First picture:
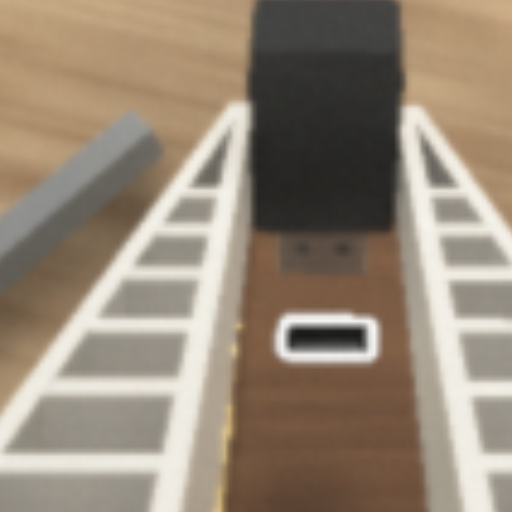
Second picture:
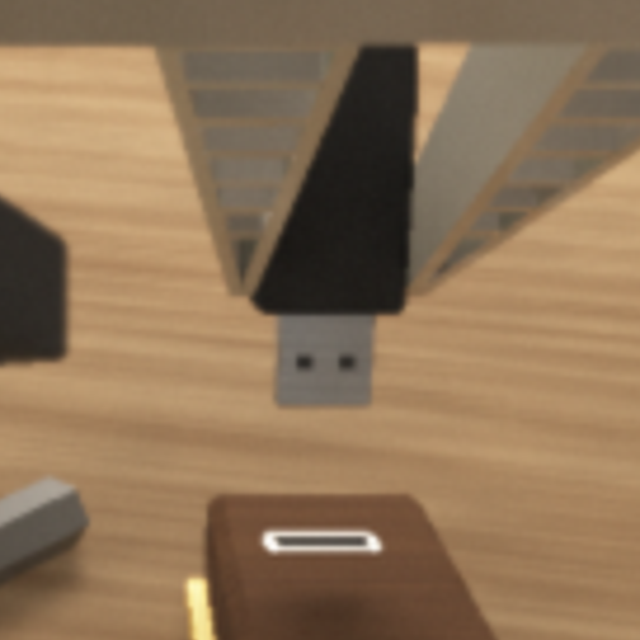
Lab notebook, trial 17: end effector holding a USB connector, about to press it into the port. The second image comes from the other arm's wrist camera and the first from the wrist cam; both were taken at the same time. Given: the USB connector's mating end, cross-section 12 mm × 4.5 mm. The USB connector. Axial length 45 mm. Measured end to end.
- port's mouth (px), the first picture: (327, 338)
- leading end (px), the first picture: (322, 261)
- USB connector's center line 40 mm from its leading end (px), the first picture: (326, 51)
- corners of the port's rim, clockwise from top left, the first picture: (286, 322), (369, 324), (369, 354), (284, 352)
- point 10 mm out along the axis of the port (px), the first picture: (328, 298)
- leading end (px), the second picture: (321, 403)
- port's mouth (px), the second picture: (321, 542)
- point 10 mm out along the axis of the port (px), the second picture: (325, 468)
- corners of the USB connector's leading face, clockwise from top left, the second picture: (272, 399), (365, 400), (371, 407), (276, 406)
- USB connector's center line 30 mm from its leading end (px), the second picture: (333, 162)
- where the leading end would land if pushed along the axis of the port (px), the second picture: (314, 542)
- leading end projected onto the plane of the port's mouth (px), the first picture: (321, 337)

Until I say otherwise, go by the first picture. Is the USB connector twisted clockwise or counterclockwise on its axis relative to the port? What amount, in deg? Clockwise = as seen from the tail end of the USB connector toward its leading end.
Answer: counterclockwise, 1°

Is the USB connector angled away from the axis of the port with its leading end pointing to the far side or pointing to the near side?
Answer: near side

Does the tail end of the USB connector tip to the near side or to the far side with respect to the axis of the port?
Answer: far side
